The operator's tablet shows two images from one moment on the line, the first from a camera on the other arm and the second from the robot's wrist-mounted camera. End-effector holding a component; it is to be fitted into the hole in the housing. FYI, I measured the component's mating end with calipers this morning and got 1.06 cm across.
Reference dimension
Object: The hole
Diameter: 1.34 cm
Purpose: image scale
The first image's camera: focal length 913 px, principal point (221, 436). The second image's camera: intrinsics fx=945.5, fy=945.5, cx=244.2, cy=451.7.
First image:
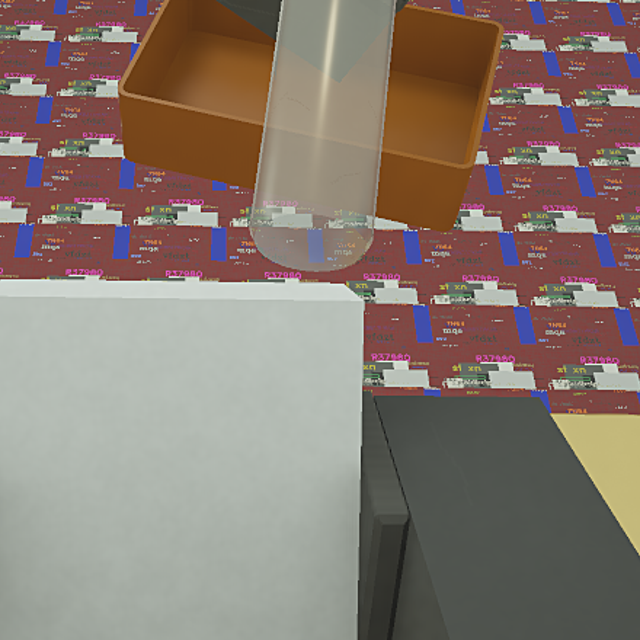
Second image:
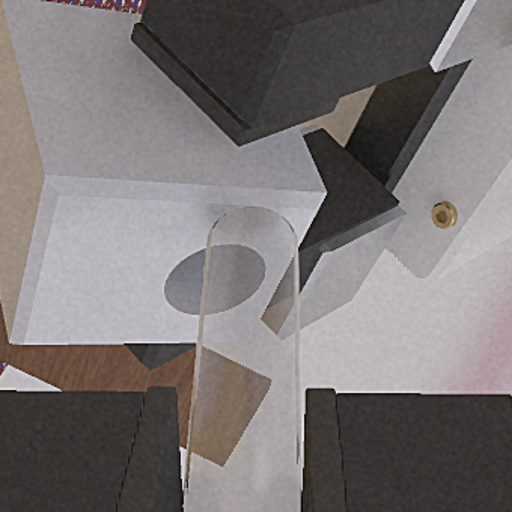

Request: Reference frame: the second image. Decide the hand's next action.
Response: Swing the component's back end 14° right and 18° farther from the camera, pivoting on its leading end. Shift the component 5.8 mm left and 9.9 mm farther from the camera. Then slide it straight in.
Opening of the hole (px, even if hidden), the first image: (174, 292)
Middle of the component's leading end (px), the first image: (309, 244)
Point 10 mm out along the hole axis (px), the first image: (175, 172)
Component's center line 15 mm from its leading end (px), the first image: (327, 97)
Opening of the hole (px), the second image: (215, 281)
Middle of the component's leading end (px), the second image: (252, 241)
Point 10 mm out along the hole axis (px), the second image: (236, 343)
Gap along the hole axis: 4.2 mm
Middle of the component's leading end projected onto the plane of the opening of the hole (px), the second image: (242, 215)
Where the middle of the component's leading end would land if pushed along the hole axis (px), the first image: (308, 294)
